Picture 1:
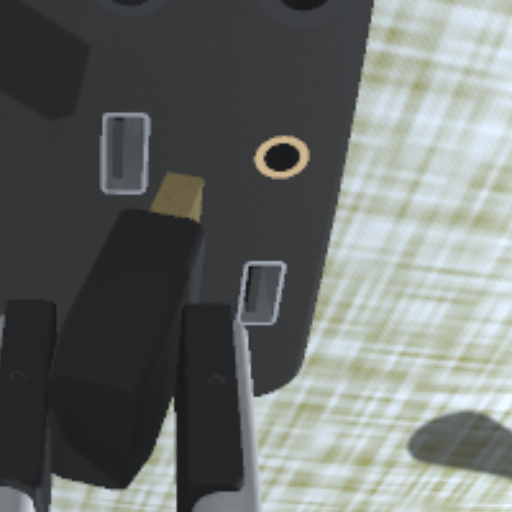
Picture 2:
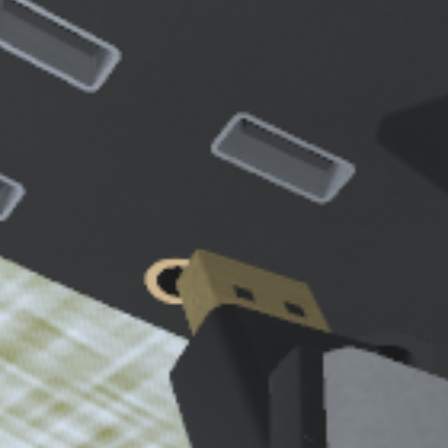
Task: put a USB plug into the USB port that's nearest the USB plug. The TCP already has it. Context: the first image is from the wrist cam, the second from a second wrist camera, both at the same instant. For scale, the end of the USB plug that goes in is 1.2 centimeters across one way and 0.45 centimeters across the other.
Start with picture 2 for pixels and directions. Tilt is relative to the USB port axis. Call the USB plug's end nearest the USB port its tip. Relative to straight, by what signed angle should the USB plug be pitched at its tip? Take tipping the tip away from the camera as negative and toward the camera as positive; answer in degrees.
+9°

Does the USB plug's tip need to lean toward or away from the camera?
It needs to lean toward the camera.

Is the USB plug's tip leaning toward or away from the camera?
It's leaning away from the camera.

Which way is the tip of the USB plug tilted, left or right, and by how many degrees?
Left, 14 degrees

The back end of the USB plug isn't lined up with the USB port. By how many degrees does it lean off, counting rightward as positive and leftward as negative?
+14°

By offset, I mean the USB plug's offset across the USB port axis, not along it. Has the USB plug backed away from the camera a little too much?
Yes

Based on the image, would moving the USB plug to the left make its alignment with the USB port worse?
Yes

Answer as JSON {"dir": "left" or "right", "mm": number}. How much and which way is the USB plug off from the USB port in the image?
{"dir": "left", "mm": 4}

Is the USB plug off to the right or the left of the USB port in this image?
The left
